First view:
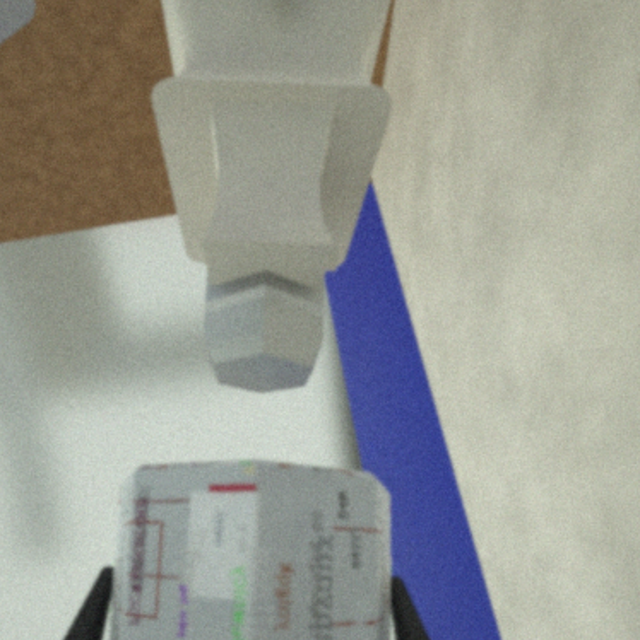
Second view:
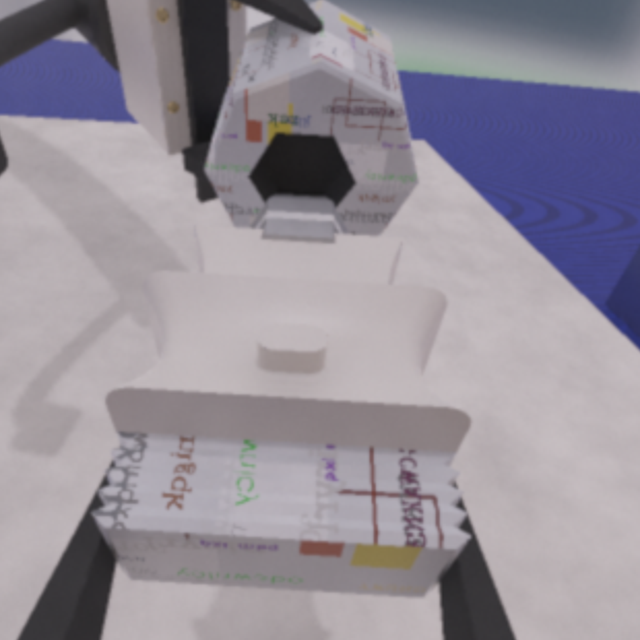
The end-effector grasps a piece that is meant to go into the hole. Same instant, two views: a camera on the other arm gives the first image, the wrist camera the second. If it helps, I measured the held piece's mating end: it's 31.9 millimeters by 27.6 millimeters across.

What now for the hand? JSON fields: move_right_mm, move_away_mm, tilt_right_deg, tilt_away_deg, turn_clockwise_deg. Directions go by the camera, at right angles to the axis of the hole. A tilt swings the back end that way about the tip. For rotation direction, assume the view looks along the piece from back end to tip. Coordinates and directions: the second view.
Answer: {"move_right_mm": 0.0, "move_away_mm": 0.0, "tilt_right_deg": 0, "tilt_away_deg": 0, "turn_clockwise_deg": 0}
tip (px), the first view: (261, 375)
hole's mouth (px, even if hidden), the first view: (258, 483)
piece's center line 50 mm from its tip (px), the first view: (268, 191)
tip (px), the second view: (298, 232)
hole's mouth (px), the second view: (302, 179)
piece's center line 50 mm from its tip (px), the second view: (290, 370)
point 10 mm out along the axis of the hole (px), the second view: (301, 198)
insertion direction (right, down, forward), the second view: [0.05, -0.76, 0.64]
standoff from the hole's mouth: 26.8 mm
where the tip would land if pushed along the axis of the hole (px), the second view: (302, 179)
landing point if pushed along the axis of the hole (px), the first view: (258, 483)
